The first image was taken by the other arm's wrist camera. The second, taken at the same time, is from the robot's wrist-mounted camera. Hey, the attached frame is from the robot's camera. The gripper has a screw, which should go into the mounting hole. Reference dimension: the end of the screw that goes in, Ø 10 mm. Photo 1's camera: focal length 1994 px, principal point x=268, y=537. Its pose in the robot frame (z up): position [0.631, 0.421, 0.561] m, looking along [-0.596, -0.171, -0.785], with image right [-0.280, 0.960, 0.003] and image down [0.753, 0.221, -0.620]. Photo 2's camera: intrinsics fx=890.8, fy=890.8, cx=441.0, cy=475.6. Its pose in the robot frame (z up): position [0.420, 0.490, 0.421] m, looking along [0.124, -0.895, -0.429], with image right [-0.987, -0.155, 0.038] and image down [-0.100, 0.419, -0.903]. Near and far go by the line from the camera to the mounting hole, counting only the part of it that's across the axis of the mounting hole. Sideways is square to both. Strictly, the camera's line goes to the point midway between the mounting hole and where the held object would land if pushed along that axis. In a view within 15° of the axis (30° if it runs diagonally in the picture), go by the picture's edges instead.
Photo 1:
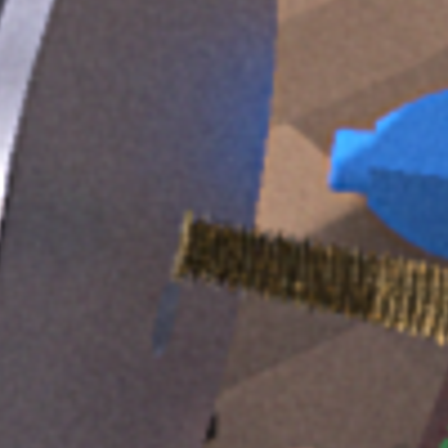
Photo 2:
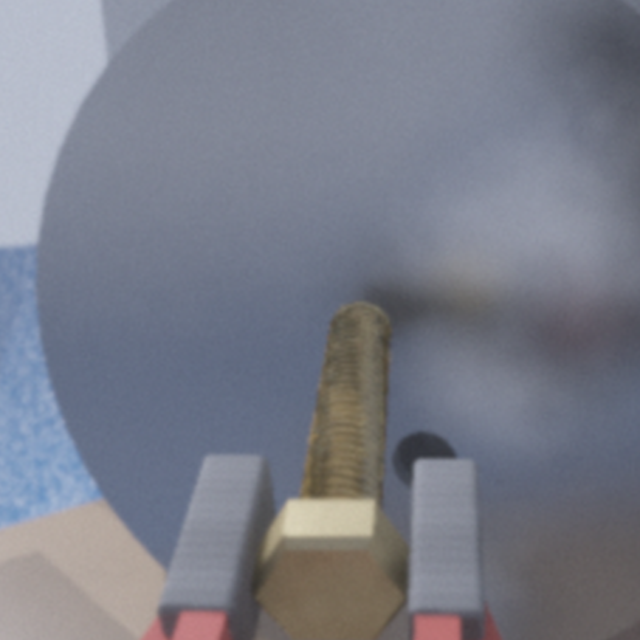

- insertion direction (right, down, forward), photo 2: [0.15, -0.42, 0.89]
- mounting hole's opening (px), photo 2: x=424, y=462
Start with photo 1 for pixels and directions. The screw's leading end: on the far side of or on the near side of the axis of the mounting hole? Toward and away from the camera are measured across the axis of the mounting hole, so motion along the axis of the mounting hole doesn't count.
near side
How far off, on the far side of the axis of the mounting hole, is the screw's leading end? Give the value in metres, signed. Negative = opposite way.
-0.0247
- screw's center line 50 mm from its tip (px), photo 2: x=336, y=540
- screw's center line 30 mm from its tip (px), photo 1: x=402, y=295
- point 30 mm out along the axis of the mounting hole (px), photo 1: x=369, y=360
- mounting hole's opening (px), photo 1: x=165, y=317
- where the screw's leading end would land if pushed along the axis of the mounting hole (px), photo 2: x=369, y=319
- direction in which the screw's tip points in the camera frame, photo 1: [-0.97, -0.21, -0.10]
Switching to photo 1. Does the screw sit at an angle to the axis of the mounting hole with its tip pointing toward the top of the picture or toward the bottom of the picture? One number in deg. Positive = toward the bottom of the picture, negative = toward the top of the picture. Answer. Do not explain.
-0.9
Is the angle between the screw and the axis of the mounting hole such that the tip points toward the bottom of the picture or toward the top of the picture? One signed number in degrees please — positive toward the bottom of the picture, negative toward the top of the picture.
-0.9
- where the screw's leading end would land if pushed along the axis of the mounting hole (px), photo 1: x=135, y=235
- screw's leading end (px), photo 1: x=178, y=244
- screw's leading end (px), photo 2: x=360, y=329
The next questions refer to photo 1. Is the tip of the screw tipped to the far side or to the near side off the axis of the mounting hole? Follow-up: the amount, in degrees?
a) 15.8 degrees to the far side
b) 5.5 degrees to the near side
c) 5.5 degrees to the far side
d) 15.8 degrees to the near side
d
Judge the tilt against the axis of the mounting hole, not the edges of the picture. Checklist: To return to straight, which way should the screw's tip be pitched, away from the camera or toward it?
The tip should be pitched 15.8° away from the camera.
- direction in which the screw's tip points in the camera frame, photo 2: [-0.02, -0.61, 0.79]
